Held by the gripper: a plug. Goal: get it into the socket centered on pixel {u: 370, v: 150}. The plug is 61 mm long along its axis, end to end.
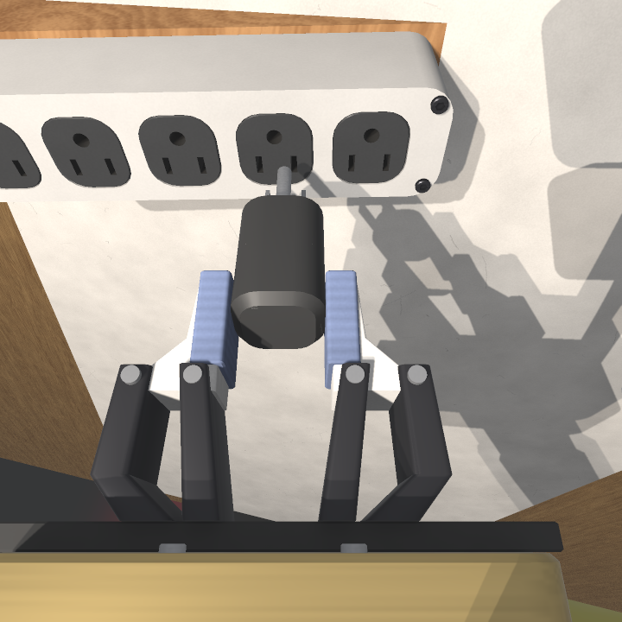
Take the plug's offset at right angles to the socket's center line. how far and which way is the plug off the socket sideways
30.5 mm left
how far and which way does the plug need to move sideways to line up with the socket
30.5 mm right
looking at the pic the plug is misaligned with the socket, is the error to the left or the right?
to the left
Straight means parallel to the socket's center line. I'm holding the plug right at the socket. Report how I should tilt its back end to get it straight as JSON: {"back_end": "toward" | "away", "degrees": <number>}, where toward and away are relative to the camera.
{"back_end": "toward", "degrees": 2}
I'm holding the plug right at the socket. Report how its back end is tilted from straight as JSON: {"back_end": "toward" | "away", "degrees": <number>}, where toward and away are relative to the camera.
{"back_end": "away", "degrees": 2}
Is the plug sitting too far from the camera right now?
Yes
